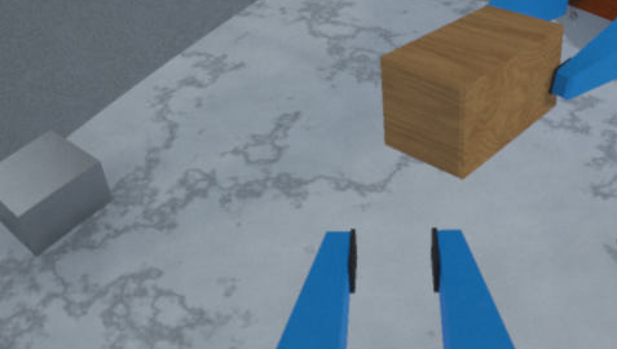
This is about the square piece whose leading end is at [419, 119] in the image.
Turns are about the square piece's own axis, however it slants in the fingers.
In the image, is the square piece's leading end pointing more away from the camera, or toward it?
Toward
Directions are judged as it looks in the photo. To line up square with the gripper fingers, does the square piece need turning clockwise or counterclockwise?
Clockwise
